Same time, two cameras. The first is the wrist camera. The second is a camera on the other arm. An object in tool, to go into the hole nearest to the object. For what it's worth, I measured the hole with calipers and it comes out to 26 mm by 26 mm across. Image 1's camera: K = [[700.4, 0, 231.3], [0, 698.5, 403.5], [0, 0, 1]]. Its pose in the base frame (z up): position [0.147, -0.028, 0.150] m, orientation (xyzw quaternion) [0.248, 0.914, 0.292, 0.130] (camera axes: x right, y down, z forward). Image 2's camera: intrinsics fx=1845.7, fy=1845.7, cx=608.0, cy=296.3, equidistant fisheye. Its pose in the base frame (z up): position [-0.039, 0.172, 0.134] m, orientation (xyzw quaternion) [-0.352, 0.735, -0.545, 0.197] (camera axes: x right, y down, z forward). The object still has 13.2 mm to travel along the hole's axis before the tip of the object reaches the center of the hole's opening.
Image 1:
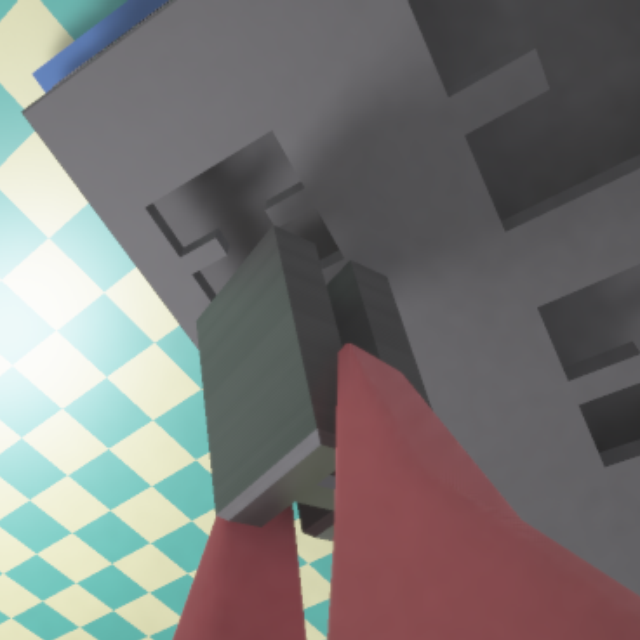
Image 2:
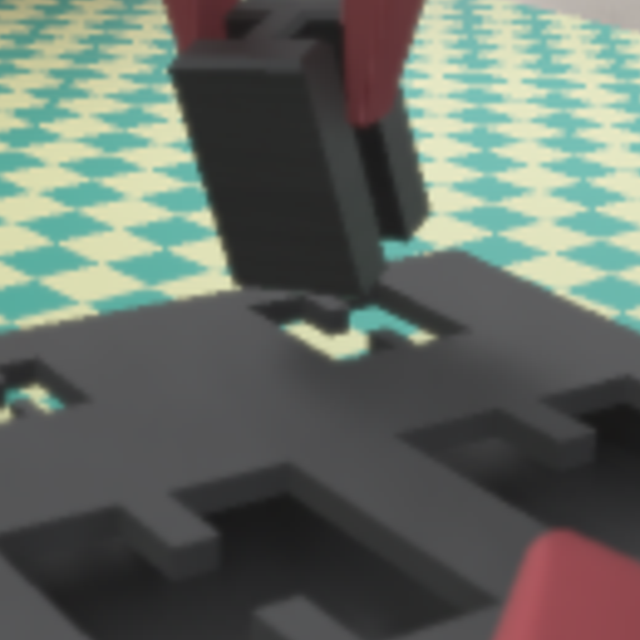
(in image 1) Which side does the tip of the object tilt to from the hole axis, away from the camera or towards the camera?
Towards

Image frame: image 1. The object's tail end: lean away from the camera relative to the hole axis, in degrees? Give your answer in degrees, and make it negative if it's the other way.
15.8

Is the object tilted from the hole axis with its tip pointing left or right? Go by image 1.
Left

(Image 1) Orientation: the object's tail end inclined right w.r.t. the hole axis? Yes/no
Yes

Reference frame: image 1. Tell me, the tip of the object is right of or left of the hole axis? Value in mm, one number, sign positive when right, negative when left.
8.7

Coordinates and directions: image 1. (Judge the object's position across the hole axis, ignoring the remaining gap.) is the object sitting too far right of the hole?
yes

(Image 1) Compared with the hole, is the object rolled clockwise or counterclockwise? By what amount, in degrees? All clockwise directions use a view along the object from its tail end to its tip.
Counterclockwise, 25.6 degrees

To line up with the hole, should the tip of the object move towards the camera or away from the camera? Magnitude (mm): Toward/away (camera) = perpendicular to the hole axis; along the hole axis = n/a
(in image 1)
Towards, 4.0 mm

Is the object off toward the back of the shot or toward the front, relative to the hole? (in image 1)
Toward the back

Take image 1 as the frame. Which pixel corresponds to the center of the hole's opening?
(245, 233)

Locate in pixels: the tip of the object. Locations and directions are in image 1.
(288, 294)

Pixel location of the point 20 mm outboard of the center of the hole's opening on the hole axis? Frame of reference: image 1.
(235, 285)

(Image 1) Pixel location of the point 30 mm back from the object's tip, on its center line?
(321, 443)

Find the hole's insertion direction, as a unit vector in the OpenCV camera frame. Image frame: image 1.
[0.09, -0.60, 0.80]

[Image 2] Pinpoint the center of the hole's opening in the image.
(359, 318)

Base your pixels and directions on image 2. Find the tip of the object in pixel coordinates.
(335, 255)

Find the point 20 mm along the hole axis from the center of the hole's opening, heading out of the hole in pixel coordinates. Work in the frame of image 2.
(365, 197)

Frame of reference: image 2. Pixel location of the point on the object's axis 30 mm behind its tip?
(287, 80)

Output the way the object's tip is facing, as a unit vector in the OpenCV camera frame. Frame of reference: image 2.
[0.15, 0.82, 0.54]

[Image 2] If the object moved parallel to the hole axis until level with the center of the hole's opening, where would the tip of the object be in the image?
(331, 336)

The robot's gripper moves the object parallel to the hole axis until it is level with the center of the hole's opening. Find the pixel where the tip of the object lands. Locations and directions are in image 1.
(290, 259)

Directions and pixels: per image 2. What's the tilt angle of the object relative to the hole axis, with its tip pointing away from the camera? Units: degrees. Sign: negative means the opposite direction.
12.6

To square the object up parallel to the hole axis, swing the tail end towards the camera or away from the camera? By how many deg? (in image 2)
Away, 12.6 degrees
